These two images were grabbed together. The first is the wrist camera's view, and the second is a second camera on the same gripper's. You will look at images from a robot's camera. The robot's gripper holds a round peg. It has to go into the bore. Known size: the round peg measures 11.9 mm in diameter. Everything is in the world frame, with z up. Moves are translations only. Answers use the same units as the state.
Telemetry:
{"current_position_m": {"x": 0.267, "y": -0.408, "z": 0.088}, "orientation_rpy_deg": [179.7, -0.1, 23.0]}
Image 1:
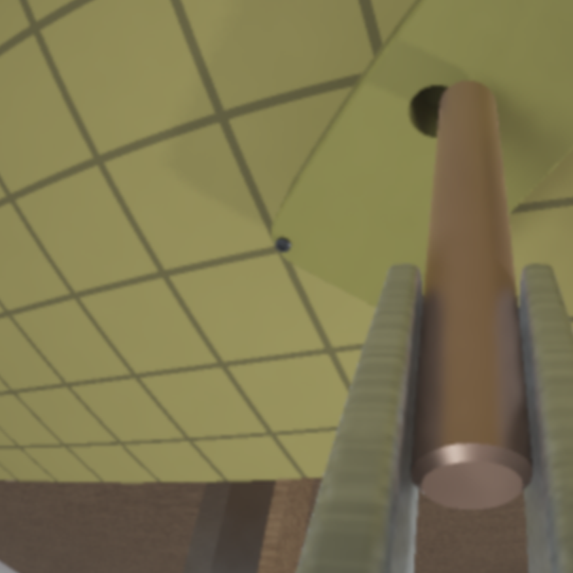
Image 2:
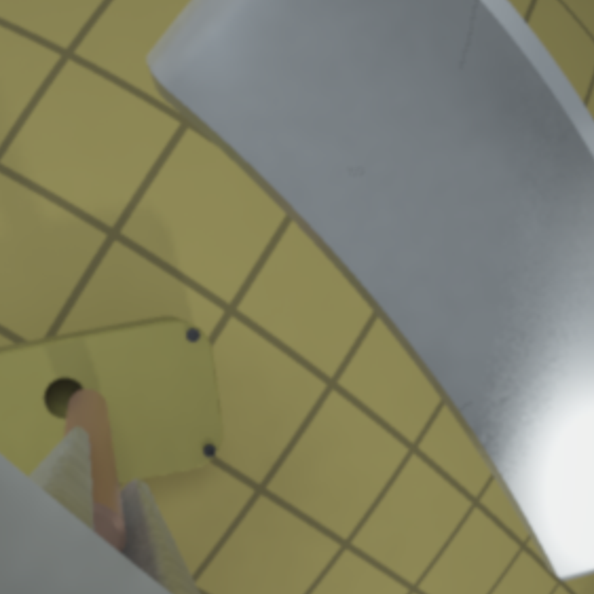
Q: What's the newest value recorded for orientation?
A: [179.7, -0.1, 23.0]
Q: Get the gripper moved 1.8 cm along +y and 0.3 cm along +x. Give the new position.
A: {"x": 0.270, "y": -0.390, "z": 0.088}
